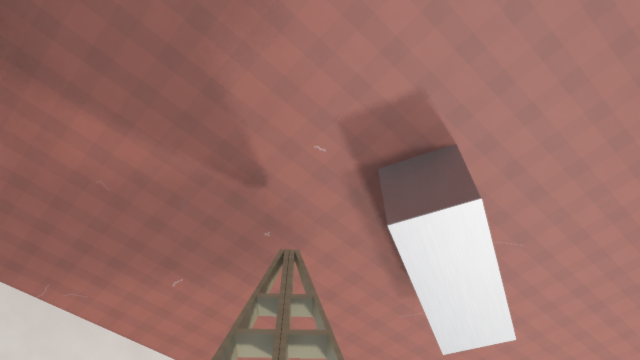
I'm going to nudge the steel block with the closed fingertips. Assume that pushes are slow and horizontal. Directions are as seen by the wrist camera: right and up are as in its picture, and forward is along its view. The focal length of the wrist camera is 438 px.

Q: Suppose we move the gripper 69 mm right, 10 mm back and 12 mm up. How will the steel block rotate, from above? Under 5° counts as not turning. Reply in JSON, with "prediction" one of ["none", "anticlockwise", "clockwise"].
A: {"prediction": "clockwise"}

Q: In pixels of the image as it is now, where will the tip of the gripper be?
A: [490, 224]

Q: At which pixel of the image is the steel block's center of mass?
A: [449, 257]

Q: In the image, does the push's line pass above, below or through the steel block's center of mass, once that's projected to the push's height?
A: Above it
